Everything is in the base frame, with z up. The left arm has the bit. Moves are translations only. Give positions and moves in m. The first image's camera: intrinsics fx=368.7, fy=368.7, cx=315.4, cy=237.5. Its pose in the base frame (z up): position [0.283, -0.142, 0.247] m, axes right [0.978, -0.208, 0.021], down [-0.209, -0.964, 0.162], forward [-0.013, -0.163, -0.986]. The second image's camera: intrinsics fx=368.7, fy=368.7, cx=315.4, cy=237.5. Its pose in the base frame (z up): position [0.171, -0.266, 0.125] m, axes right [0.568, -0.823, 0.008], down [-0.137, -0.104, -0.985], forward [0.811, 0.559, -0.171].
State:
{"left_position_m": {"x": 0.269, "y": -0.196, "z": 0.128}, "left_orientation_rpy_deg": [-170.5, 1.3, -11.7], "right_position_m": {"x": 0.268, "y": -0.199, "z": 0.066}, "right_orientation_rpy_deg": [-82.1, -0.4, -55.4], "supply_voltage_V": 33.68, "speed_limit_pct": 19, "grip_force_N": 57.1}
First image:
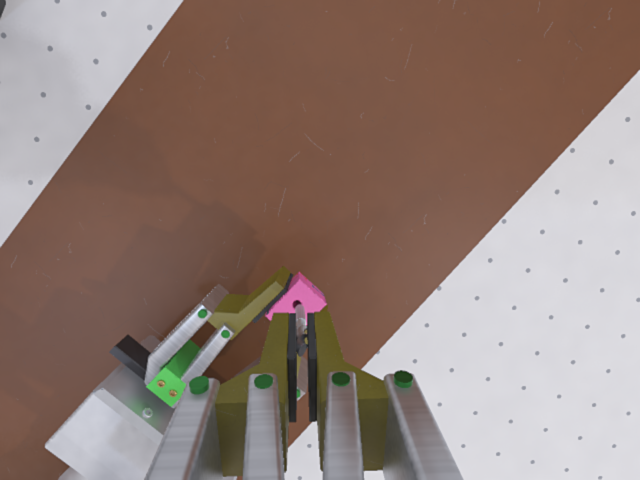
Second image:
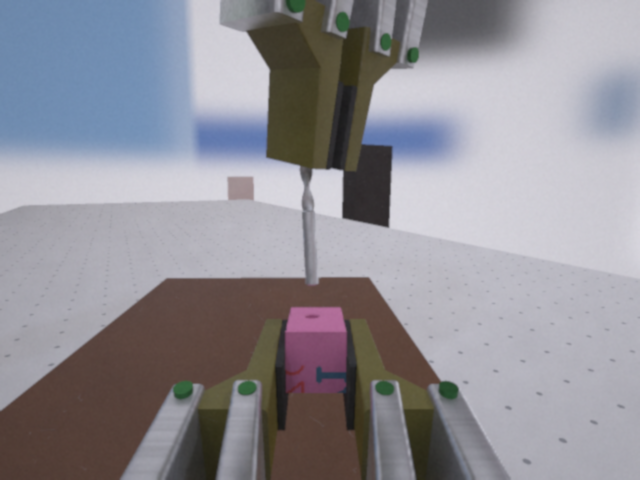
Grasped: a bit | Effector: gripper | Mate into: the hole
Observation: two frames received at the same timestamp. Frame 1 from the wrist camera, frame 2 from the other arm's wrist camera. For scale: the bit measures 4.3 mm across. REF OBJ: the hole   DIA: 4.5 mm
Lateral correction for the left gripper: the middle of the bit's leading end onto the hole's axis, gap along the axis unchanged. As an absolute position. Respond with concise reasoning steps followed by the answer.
Now at {"x": 0.269, "y": -0.196, "z": 0.128}
Move by {"x": -0.001, "y": -0.001, "z": 0.000}
x: 0.269 - 0.001 = 0.268
y: -0.196 - 0.001 = -0.197
z: 0.128 + 0.000 = 0.128
So: {"x": 0.268, "y": -0.197, "z": 0.128}
